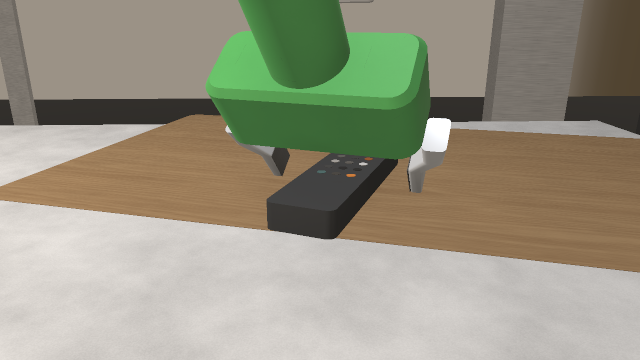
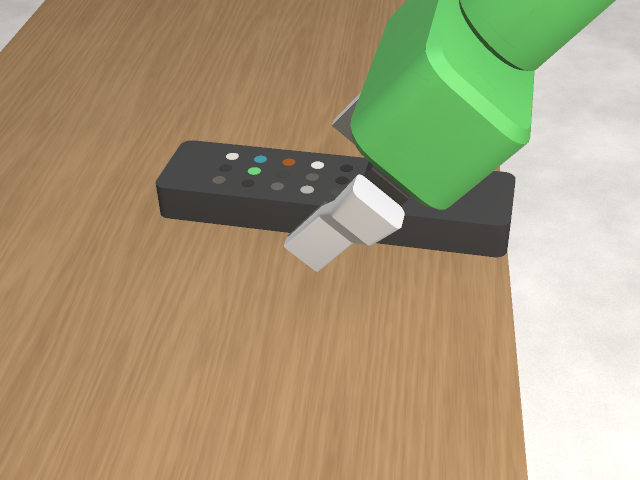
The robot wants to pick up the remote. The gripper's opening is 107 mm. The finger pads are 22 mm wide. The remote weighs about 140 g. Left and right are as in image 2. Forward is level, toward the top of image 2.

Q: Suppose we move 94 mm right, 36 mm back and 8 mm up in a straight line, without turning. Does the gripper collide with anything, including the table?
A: No
